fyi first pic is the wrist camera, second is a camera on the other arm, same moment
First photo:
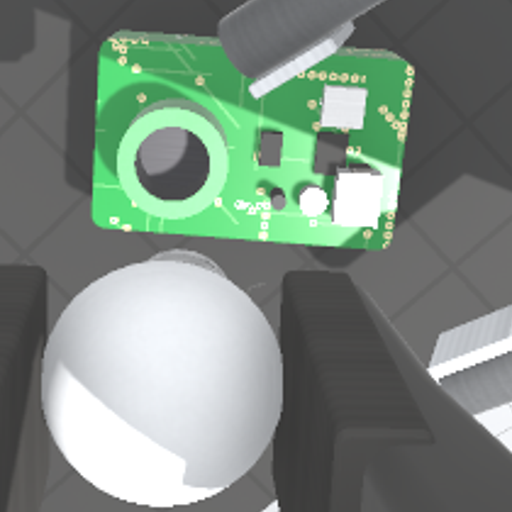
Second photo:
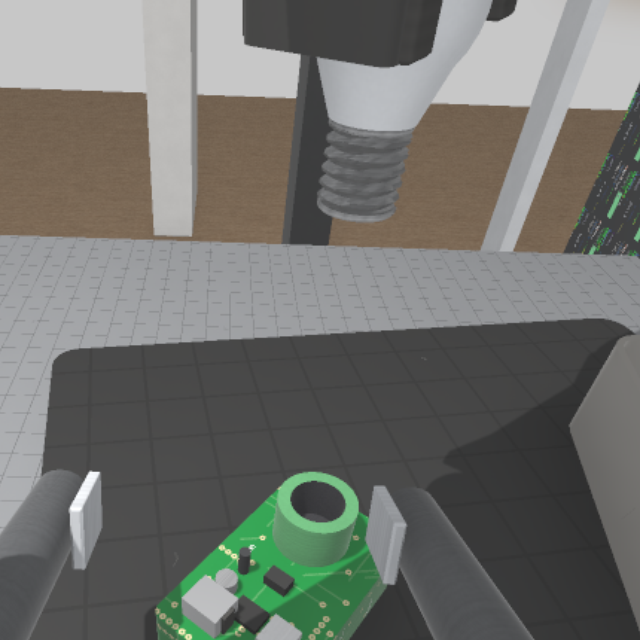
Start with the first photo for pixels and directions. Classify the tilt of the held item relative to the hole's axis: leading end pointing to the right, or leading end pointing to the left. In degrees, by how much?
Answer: Right, 1 degree
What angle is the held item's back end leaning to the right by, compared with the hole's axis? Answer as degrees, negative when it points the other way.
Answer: -1
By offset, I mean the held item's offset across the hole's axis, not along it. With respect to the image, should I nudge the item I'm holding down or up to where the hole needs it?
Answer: up
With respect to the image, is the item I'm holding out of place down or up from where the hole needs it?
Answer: down
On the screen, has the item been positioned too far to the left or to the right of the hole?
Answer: It has been positioned too far to the right.
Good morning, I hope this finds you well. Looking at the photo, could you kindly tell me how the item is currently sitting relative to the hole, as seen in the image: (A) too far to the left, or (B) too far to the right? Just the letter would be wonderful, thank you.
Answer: B
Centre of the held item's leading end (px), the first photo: (181, 298)
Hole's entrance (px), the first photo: (172, 164)
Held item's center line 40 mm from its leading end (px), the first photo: (154, 420)
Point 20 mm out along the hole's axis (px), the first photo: (166, 185)
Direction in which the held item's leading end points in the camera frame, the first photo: [0.07, -0.31, 0.95]
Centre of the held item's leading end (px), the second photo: (355, 208)
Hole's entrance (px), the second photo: (318, 501)
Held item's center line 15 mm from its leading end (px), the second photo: (373, 112)
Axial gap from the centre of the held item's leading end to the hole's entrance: 79.9 mm
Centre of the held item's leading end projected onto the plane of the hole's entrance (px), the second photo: (300, 507)
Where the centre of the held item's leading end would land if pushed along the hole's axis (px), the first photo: (197, 178)
